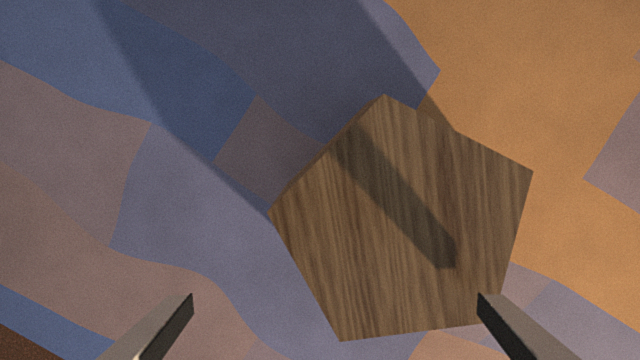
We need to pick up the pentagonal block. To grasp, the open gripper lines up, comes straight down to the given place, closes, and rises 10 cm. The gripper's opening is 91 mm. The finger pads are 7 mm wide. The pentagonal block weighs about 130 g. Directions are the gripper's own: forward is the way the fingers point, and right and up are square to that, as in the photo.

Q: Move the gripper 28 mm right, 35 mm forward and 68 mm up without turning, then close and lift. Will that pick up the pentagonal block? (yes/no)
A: no
